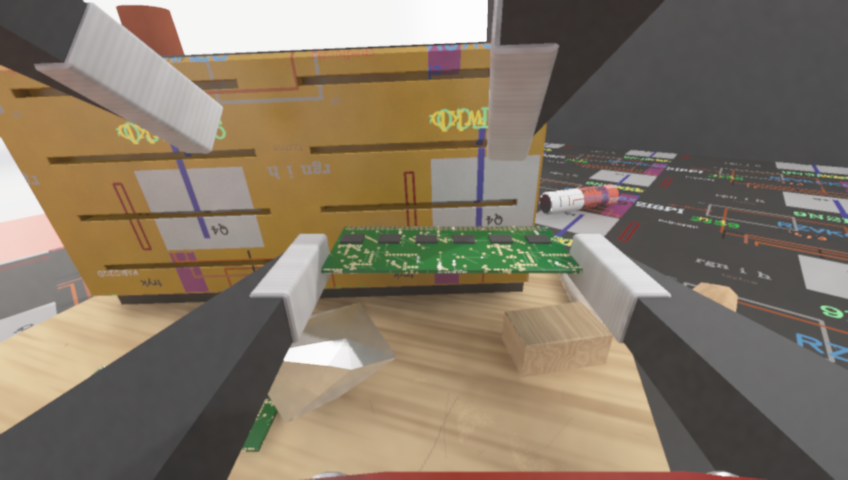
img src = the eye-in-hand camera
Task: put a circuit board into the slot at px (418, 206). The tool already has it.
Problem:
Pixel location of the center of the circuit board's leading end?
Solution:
(445, 228)
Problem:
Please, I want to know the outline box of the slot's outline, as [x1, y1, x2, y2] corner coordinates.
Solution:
[321, 199, 515, 212]
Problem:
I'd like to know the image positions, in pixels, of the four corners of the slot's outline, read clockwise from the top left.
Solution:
(321, 206), (515, 199), (514, 205), (322, 212)
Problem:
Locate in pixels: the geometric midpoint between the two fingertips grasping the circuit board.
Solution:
(449, 254)
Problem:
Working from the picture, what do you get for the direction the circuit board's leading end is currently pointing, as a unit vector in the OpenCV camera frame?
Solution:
[0.00, -0.44, 0.90]
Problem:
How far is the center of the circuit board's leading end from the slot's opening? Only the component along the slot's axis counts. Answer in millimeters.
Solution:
10.0 mm
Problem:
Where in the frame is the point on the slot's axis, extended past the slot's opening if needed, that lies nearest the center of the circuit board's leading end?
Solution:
(417, 214)
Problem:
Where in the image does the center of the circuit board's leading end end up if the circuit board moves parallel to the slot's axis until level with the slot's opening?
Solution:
(444, 219)
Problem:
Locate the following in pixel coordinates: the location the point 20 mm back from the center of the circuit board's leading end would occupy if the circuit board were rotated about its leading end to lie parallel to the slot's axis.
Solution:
(448, 250)
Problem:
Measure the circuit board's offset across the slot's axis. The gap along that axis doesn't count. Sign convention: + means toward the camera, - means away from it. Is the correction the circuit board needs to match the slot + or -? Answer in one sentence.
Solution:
The correction is +.
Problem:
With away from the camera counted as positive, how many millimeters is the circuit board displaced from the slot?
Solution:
6.8 mm
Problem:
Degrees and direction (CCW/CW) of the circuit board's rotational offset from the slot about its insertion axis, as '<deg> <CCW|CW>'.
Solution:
2 CW
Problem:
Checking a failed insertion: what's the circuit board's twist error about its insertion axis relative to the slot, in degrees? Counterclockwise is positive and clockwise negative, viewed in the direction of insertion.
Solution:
-2°
